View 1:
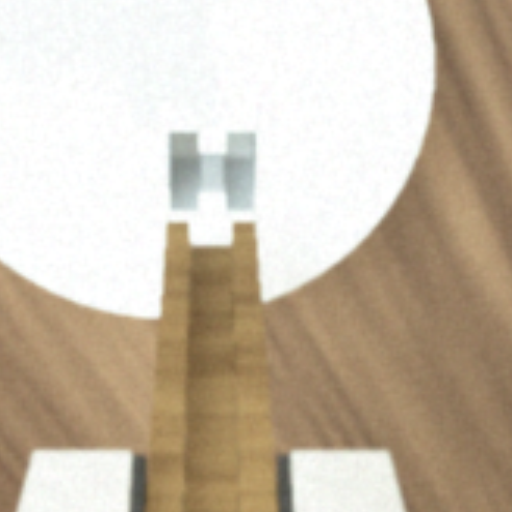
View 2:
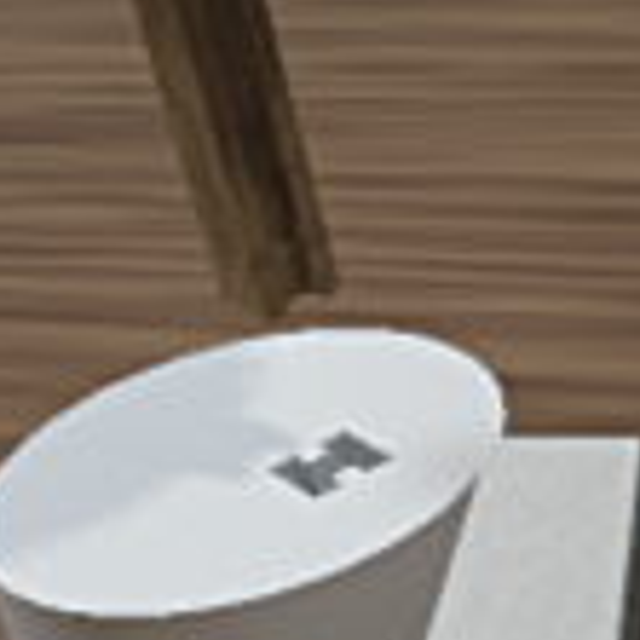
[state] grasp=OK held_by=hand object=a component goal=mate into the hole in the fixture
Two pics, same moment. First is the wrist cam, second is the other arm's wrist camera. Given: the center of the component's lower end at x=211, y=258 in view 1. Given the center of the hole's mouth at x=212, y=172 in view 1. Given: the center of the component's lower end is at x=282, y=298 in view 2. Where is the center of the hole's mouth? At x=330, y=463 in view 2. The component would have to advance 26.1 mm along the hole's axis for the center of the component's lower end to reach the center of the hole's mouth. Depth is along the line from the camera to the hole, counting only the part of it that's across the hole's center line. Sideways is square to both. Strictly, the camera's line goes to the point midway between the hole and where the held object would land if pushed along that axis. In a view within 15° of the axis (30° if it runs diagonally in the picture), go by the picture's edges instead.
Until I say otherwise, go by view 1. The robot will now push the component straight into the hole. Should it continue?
Yes. It's lined up and straight, so slide it straight in.
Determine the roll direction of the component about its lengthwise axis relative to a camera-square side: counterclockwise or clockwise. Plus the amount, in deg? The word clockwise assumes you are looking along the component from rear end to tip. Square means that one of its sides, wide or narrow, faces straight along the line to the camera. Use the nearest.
0°
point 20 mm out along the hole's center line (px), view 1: x=212, y=236
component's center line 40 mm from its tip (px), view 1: x=211, y=447
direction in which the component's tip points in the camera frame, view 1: [0.00, -0.57, 0.82]
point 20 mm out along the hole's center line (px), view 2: x=295, y=337
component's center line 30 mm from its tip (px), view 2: x=223, y=84
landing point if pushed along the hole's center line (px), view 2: x=329, y=464
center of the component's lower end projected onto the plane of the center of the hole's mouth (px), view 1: x=211, y=173
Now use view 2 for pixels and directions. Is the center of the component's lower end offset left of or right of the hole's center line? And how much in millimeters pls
left, 0.1 mm
